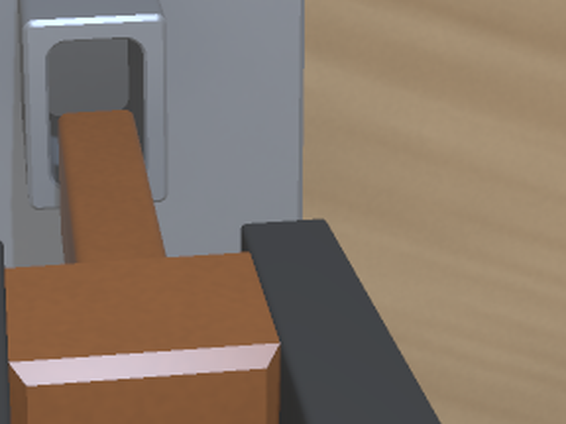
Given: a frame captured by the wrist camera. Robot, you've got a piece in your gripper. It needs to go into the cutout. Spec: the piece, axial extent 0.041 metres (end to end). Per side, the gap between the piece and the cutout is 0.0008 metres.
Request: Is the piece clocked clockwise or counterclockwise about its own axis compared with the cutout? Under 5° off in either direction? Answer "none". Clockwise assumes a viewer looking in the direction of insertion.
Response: none
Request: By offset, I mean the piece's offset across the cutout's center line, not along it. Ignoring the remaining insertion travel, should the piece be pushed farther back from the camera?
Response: No.
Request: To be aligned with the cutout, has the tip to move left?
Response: no
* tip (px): (97, 174)
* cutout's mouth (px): (97, 115)
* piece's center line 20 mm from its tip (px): (117, 297)
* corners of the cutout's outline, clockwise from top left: (47, 44), (143, 39), (145, 183), (51, 189)
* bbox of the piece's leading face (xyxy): [57, 109, 135, 239]
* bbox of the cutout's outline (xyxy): [47, 39, 145, 189]
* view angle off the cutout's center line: 24°
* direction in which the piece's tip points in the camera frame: [-0.12, -0.25, 0.96]
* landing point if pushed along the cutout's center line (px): (96, 169)
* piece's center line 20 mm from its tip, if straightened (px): (117, 297)
